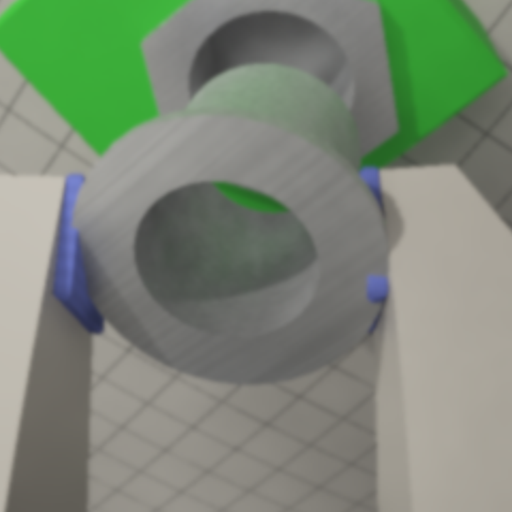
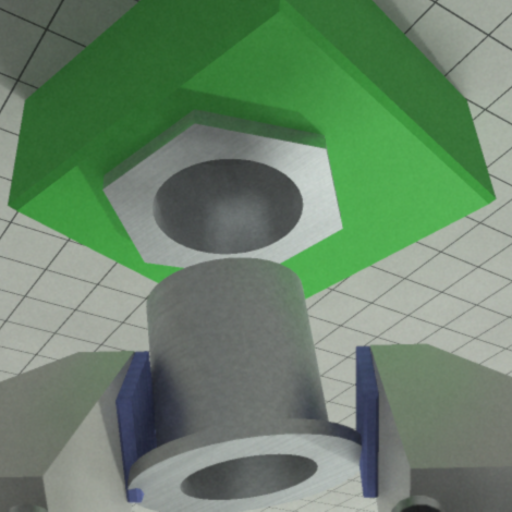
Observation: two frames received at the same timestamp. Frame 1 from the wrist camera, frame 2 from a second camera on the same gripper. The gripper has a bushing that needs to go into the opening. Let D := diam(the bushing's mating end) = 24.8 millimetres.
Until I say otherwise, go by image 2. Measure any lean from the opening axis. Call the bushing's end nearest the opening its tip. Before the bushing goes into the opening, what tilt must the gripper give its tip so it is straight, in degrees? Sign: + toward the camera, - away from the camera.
-4°
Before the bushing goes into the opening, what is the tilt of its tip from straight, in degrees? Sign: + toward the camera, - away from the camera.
+4°
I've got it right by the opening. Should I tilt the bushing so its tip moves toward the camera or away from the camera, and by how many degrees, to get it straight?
Tip away from the camera, 4°
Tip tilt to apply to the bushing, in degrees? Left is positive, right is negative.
-5°
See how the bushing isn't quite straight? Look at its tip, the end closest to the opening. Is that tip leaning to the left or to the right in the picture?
Left
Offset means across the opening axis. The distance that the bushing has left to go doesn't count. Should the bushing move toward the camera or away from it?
away
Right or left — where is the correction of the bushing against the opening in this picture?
Right
